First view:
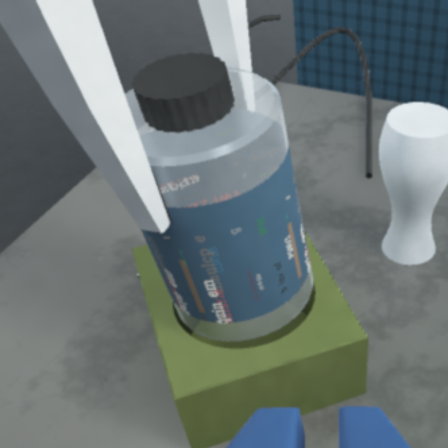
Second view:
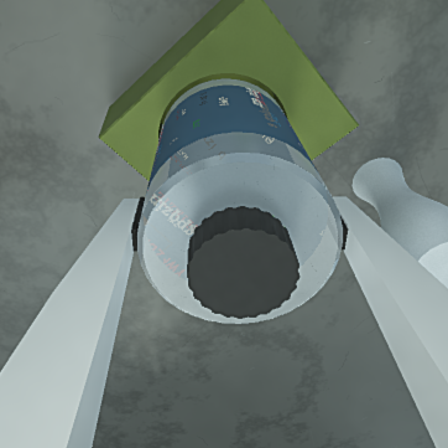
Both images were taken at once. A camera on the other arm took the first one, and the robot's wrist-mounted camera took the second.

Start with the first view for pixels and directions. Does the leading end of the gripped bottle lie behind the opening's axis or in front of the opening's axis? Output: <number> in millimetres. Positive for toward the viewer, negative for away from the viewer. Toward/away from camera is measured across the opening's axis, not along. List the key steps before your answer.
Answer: The first view: leading end at [245, 290], opening at [244, 294]
The second view: leading end at [224, 141], opening at [223, 137]
Let g be the gap along the axis, d the offset away from the first view's camera, and s the offset to the right in the first view
s ≈ 0.6 mm
In the first view it looks 1.8 mm out along the axis: 0.72 g + 0.7 d = 1.8
In the second view it looks -0.2 mm across the axis (right is positive): 0.95 d + 0.32 s = -0.2
Solving: g = 2.9 mm, d = -0.4 mm
=> 0.4
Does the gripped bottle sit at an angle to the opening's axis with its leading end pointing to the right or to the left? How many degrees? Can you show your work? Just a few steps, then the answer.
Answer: Leading end at [245, 290]
50 mm back along its center line: [219, 204]
If it were straight, that would be at [230, 202]
The difference has a component of 11.6 px to the left
At about 2.51 px/mm, that's 11.6 / 2.51 = 4.6 mm
Its back end leans asin(4.6 / 50) = 5° that way, so its leading end points to the right
=> 5° right
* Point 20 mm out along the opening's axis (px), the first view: [239, 262]
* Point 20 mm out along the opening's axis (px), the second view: [228, 155]
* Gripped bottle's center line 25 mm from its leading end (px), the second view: [227, 161]
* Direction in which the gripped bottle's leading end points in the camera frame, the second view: [0.01, -0.44, 0.90]
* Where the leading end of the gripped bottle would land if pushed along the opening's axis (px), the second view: [223, 138]
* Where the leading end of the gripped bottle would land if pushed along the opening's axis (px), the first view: [246, 295]
